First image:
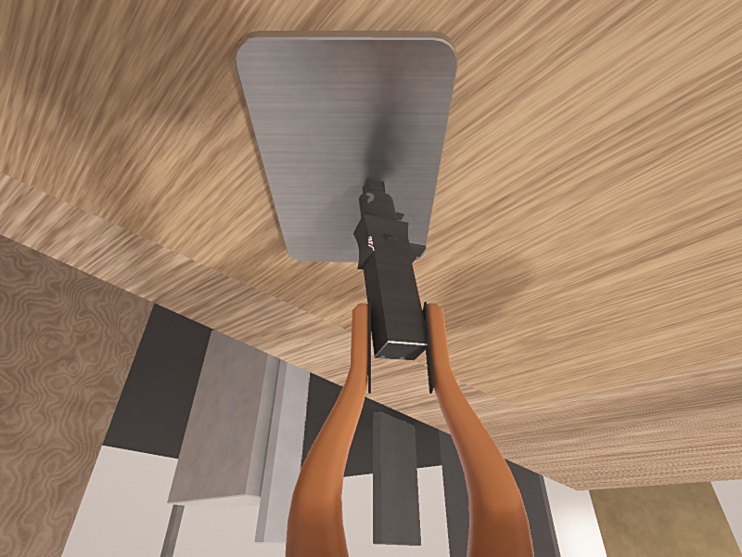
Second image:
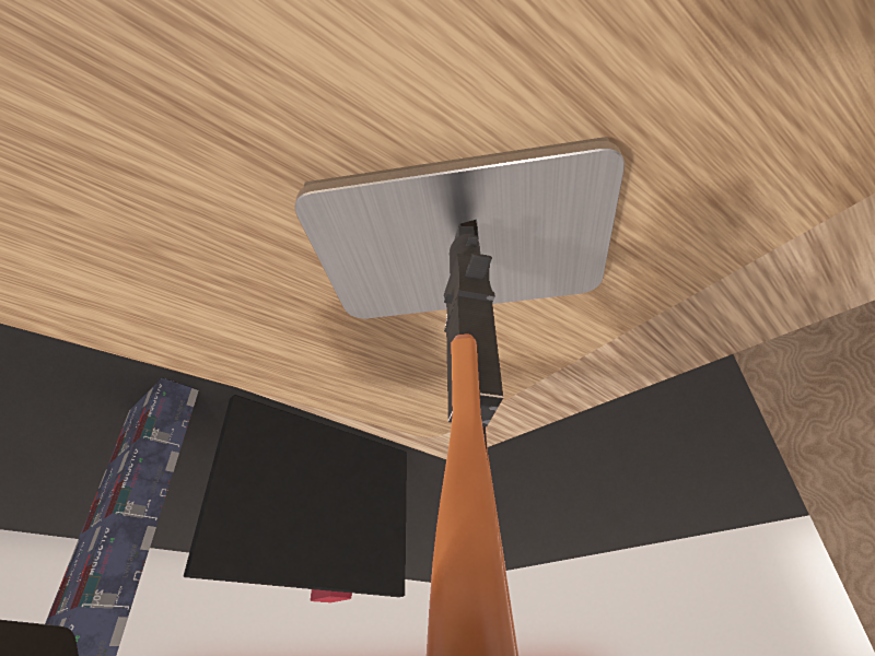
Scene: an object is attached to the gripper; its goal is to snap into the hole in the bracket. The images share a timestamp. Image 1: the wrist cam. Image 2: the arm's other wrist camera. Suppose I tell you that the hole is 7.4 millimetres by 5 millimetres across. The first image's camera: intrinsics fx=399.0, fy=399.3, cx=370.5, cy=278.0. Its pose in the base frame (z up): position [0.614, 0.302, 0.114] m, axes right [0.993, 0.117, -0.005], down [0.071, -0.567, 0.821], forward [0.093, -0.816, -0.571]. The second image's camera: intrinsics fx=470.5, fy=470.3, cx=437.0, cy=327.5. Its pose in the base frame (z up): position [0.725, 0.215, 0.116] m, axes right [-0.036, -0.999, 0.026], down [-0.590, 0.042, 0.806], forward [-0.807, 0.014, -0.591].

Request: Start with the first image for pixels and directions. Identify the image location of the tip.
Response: (373, 184)

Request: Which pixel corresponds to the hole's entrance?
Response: (375, 187)

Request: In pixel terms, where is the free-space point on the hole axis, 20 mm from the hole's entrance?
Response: (375, 230)

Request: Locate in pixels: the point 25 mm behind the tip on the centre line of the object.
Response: (382, 239)

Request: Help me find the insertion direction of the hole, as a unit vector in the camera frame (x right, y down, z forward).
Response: [0.00, -0.82, 0.57]

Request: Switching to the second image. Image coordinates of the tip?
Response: (463, 233)

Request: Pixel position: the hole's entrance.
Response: (469, 230)

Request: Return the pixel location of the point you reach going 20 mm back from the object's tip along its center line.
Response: (466, 277)

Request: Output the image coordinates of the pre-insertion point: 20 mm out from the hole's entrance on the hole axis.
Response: (473, 279)

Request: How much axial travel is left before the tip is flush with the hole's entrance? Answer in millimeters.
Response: 0.5 mm

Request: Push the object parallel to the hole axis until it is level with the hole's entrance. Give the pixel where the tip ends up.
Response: (463, 232)

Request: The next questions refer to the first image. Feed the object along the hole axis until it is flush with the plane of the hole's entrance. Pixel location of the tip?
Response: (373, 183)

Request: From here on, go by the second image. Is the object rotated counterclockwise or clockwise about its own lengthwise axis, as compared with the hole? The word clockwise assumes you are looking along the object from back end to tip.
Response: Clockwise

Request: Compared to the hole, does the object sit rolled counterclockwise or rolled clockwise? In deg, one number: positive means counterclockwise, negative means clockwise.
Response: -22

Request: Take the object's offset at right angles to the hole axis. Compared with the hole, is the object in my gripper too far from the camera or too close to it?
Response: It's too far from the camera.

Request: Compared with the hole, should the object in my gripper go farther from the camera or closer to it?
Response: It should go closer to the camera.

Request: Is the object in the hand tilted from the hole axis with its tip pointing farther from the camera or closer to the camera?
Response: Farther

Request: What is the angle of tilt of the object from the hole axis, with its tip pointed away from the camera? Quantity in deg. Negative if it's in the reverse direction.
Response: 7
